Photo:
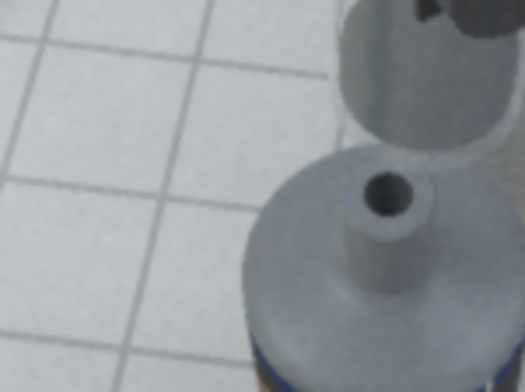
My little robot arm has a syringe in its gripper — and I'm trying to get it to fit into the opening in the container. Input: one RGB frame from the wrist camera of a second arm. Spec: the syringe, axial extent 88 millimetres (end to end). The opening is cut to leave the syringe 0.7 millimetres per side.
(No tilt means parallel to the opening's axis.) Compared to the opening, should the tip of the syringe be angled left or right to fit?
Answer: Right.
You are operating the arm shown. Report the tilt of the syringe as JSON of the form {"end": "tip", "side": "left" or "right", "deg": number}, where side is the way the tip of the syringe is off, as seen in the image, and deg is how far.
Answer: {"end": "tip", "side": "left", "deg": 3}
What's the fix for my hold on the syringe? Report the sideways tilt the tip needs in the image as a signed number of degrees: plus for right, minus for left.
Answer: 3°
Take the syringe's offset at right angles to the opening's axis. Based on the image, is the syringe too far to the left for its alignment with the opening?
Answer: No
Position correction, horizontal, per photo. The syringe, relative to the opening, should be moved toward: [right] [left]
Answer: Left
